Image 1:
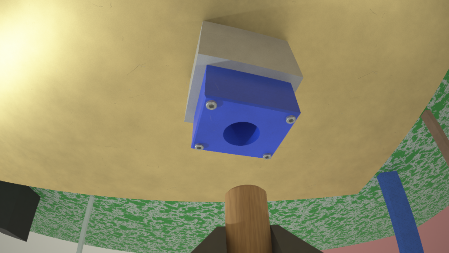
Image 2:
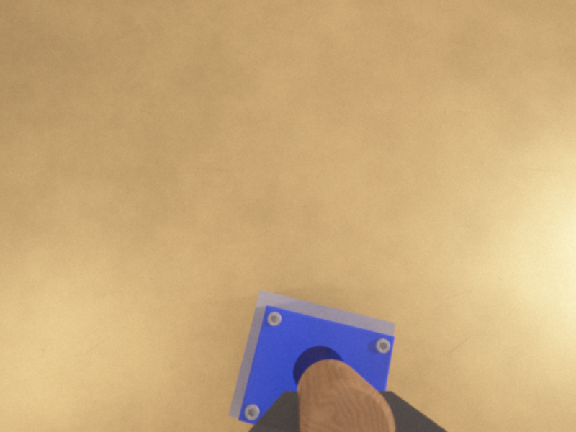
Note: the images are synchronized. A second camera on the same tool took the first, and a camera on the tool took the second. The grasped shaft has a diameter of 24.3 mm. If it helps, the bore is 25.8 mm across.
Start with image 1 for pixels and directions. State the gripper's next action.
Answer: It's lined up and straight, so slide it straight in.
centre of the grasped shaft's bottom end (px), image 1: [245, 192]
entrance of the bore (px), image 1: [241, 134]
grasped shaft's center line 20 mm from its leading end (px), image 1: [247, 224]
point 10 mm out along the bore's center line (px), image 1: [242, 145]
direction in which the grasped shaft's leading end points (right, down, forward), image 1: [0.00, -0.74, 0.67]
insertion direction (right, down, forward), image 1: [0.00, -0.74, 0.67]
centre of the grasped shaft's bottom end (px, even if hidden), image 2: [329, 393]
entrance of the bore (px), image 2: [320, 374]
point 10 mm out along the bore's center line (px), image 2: [321, 377]
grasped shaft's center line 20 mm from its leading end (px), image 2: [336, 406]
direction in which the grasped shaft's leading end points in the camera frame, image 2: [0.00, 0.23, 0.97]
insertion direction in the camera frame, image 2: [0.00, 0.23, 0.97]
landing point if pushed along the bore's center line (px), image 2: [320, 375]
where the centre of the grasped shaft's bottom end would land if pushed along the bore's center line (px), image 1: [241, 134]
